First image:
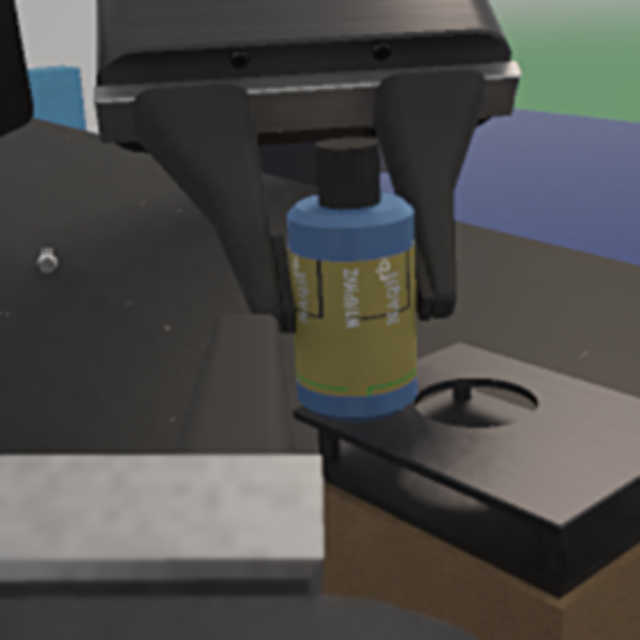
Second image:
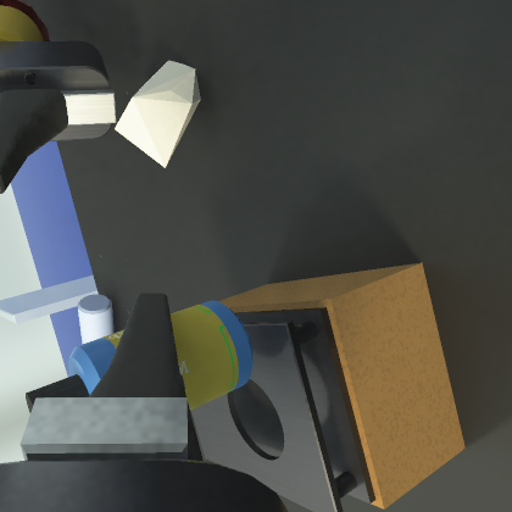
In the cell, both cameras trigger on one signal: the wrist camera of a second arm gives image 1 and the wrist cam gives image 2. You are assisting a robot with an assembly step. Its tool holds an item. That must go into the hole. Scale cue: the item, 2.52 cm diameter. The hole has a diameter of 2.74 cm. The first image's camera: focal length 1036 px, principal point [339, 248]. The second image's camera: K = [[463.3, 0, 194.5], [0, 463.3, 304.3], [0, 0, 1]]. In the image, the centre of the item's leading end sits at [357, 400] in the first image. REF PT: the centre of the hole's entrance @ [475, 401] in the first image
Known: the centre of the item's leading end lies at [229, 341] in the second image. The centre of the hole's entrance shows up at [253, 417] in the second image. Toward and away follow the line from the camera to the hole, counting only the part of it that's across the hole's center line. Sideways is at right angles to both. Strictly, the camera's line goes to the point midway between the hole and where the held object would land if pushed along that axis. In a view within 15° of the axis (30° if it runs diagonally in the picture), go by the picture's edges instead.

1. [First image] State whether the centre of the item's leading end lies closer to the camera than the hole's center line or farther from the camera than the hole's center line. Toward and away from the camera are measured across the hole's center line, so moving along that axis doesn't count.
Closer

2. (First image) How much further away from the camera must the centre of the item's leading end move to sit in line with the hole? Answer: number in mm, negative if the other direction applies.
13

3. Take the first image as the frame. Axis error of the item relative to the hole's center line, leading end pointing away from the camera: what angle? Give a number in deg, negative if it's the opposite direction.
0

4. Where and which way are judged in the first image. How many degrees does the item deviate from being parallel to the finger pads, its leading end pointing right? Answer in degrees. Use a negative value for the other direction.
0
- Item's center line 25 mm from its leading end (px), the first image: [353, 287]
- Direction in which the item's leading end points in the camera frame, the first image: [0.04, 0.96, 0.26]
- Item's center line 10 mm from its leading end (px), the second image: [199, 353]
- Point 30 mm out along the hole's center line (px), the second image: [170, 460]
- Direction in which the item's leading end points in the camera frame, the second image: [0.84, -0.29, 0.46]
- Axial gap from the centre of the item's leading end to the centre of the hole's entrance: 6 mm
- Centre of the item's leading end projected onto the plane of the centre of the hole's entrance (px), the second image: [247, 334]
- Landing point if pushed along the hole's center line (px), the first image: [358, 428]
